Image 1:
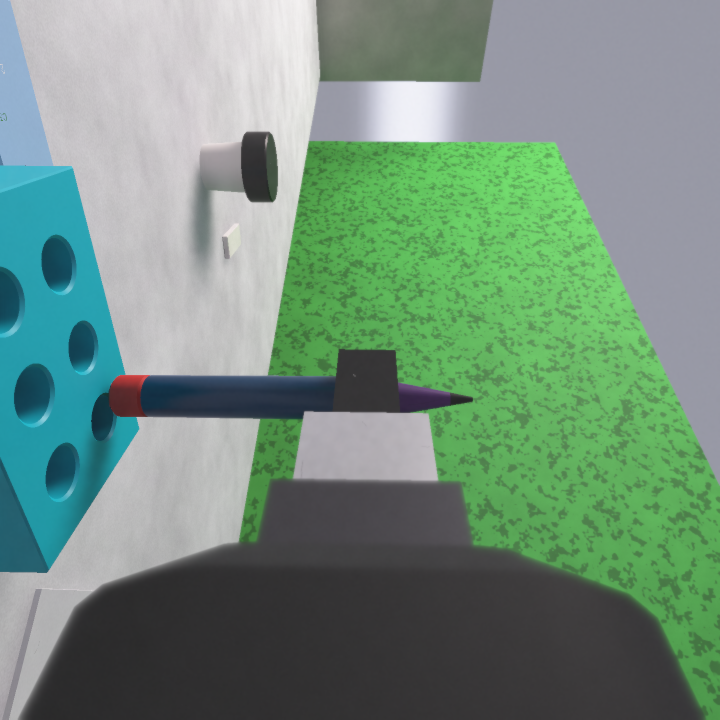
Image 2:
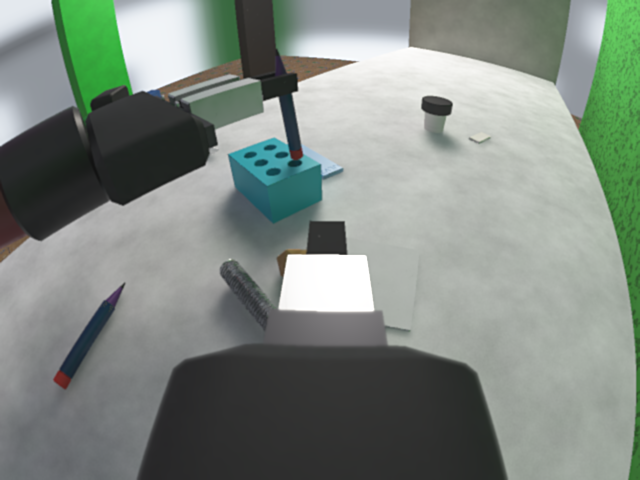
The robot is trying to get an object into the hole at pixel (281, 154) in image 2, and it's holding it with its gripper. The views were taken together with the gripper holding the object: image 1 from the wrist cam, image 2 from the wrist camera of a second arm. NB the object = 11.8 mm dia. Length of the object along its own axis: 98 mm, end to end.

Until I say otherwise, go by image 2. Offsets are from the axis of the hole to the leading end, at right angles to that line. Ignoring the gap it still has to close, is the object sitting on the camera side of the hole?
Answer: Yes
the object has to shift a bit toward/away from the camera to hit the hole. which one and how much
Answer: away, 13 mm
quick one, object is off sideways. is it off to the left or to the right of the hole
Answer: to the right
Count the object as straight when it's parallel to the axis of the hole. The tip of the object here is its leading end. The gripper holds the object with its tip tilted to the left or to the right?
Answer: The tip is tilted to the right.
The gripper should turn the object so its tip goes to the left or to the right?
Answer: So the tip goes to the left.
